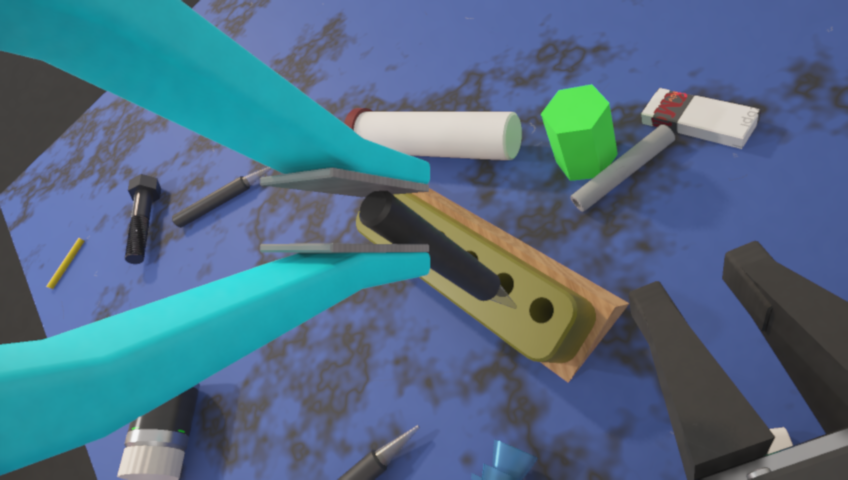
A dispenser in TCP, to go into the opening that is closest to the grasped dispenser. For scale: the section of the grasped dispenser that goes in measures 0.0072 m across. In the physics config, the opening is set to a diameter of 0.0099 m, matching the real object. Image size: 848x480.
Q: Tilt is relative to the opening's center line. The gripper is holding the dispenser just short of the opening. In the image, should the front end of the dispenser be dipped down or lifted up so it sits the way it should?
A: up
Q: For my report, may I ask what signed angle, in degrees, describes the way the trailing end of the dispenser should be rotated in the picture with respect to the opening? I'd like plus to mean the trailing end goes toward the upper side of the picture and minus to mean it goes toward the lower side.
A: -11°
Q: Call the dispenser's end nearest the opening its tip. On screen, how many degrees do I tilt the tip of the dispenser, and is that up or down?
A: 11°, up
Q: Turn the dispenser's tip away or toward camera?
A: away
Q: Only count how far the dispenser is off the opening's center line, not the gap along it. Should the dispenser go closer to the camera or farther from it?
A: Closer
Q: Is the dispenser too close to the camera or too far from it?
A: Too far
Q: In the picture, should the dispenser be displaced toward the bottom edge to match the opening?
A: No
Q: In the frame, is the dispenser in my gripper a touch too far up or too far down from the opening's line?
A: down
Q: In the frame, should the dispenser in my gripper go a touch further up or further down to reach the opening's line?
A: up
